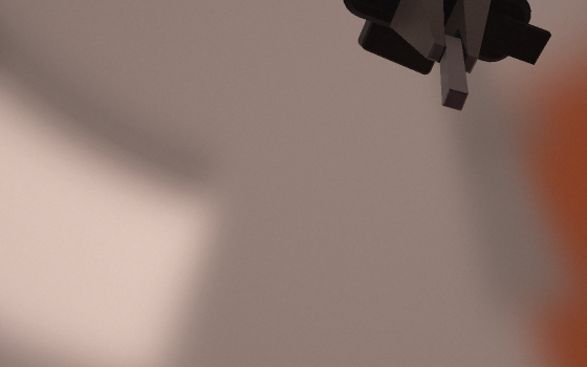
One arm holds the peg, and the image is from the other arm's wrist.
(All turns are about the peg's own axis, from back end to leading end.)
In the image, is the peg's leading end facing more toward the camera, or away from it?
Toward
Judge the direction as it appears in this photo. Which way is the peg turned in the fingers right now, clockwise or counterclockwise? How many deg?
Counterclockwise, 5.9 degrees
